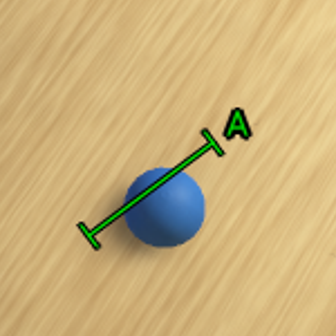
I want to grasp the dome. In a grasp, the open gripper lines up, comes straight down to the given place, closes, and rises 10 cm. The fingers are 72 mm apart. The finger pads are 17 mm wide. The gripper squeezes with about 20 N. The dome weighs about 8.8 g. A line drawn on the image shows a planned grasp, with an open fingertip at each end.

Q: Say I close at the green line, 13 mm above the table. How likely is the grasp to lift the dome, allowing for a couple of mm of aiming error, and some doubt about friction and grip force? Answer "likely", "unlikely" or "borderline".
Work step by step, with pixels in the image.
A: Open fingertips: (88, 235) and (212, 142)
Way in: clear.
The fingers overlap it by 6 mm from their tips.
They meet a corner or a slope.
That's too steep for friction to hold.
Answer: unlikely
